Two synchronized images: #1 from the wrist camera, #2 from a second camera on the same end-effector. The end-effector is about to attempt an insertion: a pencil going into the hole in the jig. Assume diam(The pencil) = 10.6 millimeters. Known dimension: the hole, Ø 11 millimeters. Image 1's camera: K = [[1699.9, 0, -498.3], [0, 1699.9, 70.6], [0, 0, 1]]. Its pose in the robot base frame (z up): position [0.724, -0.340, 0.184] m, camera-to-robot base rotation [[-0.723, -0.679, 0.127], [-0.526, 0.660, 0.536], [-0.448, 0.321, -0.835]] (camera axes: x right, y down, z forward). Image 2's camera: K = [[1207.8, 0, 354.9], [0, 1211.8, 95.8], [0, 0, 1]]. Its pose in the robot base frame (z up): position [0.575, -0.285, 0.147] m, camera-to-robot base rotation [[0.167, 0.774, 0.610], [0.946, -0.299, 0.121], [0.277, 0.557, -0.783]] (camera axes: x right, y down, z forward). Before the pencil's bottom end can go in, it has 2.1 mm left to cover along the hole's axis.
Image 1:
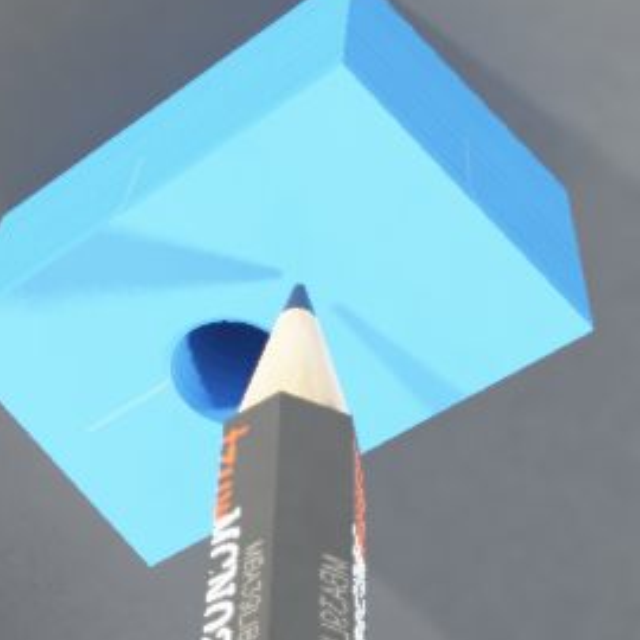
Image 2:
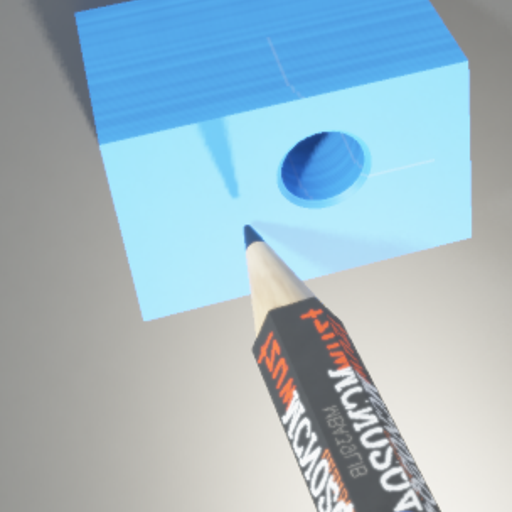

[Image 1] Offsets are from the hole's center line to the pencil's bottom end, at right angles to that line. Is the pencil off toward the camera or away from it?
toward
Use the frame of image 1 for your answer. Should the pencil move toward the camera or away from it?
away
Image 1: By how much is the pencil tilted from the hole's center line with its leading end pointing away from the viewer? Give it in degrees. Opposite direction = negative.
-7
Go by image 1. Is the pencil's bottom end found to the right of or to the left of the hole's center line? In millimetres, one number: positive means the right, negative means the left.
4.3
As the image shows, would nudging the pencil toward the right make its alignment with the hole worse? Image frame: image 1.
Yes
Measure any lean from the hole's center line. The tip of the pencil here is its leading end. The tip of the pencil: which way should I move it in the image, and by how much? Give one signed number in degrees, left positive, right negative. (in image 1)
-3°
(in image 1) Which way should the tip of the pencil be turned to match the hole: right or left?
Right
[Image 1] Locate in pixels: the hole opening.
[232, 378]
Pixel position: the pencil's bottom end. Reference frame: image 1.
[299, 288]
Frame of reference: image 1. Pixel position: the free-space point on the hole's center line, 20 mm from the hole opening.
[211, 491]
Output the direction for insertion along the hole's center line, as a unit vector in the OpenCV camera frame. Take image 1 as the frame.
[0.45, -0.32, 0.83]
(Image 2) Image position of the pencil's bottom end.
[247, 227]
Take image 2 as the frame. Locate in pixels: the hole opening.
[324, 170]
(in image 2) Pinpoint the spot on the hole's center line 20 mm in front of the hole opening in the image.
[369, 276]
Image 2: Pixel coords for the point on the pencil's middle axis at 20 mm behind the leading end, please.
[291, 322]
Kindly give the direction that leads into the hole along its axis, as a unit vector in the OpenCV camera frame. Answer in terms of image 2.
[-0.28, -0.56, 0.78]
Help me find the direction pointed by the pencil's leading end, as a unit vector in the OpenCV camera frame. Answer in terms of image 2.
[-0.32, -0.44, 0.84]
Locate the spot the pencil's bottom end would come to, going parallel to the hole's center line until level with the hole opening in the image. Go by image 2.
[243, 217]
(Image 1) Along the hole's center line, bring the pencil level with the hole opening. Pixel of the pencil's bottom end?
[301, 278]
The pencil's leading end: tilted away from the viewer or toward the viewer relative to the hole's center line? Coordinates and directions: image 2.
Away
